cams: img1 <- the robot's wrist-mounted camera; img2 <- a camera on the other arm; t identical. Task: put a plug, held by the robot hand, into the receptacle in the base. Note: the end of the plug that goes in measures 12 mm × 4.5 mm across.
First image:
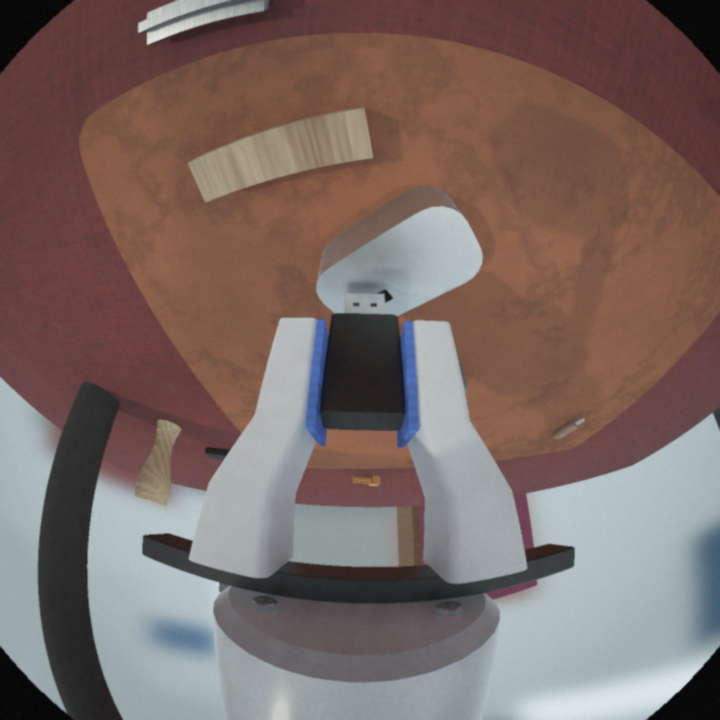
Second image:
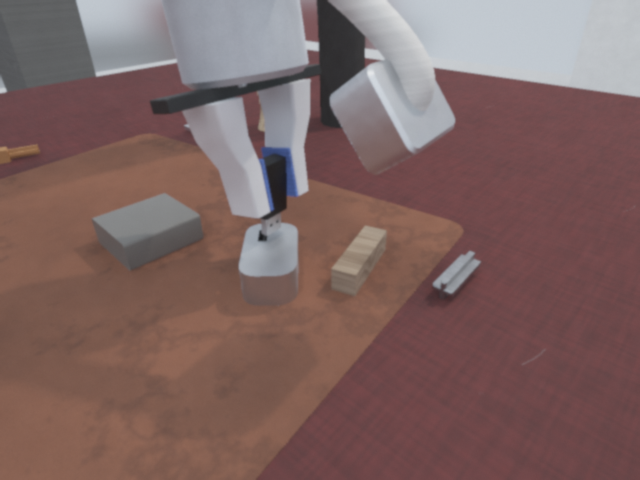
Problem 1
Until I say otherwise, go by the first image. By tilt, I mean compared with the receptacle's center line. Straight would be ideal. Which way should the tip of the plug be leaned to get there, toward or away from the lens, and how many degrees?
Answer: Toward the lens, 1.7°

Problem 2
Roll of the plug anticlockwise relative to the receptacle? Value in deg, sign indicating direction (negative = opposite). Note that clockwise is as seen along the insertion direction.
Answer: -37.4

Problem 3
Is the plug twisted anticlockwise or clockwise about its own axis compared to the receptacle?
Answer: clockwise

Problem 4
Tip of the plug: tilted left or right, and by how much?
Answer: Right by 1.5°

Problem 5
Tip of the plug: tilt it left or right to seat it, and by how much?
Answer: Left by 1.5°

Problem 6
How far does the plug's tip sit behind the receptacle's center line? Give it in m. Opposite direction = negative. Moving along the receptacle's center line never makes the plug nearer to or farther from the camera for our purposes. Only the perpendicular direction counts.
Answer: -0.0042

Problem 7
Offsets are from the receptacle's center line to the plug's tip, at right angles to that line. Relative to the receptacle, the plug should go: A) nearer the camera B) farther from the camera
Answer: B

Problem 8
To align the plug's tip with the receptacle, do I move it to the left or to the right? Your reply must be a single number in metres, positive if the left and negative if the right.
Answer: -0.0029

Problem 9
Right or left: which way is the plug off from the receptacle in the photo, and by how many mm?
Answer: Left, 2.9 mm

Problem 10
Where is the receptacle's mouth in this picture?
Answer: (374, 302)

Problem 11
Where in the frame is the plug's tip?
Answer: (365, 298)

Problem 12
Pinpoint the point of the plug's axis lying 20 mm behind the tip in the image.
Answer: (364, 345)

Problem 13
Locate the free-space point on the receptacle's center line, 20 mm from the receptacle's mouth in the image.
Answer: (376, 347)

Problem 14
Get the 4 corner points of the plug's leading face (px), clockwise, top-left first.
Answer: (346, 292), (384, 293), (383, 304), (346, 303)

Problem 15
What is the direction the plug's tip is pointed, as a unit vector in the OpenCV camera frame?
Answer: [0.03, -0.78, 0.63]

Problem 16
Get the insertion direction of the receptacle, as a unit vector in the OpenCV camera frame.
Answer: [0.00, -0.79, 0.61]

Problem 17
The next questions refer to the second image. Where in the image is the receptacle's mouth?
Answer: (263, 235)

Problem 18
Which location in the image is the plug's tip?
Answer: (271, 230)

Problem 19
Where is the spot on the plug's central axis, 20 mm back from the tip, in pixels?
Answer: (270, 199)

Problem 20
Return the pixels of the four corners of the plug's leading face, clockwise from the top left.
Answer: (261, 233), (275, 225), (281, 227), (267, 236)

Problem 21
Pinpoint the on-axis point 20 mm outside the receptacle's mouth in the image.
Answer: (260, 204)

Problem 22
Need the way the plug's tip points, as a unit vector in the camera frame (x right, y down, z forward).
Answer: [-0.03, 0.85, 0.53]

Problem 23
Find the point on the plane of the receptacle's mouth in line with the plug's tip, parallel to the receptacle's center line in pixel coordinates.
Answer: (271, 235)

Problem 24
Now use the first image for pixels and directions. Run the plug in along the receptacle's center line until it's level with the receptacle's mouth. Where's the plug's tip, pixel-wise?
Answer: (365, 292)

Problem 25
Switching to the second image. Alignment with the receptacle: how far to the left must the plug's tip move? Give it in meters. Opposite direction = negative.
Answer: 0.0051

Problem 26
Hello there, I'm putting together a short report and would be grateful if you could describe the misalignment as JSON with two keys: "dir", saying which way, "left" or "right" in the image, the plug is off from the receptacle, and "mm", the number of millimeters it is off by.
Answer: {"dir": "right", "mm": 5.1}
